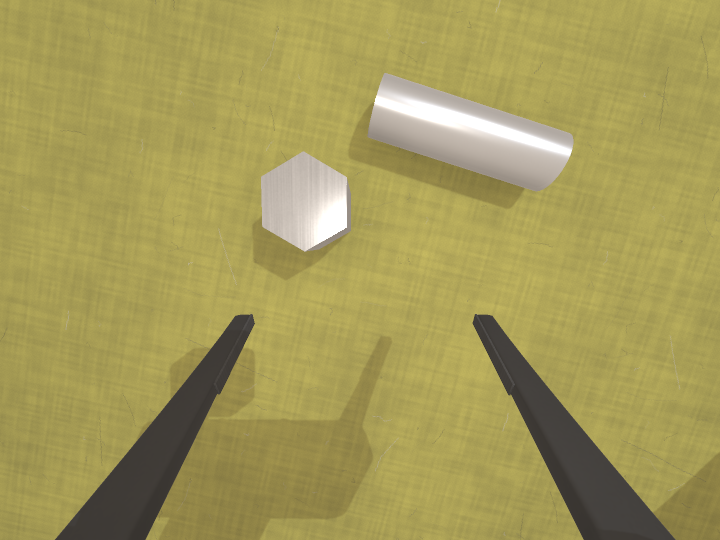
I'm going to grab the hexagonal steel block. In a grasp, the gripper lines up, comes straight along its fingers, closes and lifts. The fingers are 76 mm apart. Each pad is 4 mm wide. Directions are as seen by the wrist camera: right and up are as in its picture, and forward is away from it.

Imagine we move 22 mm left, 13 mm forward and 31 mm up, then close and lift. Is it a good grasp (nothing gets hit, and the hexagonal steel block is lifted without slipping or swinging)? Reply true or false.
false

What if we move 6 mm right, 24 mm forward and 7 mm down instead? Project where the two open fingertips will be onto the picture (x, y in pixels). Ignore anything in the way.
(288, 325) and (464, 325)

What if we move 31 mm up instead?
(253, 230) and (473, 229)
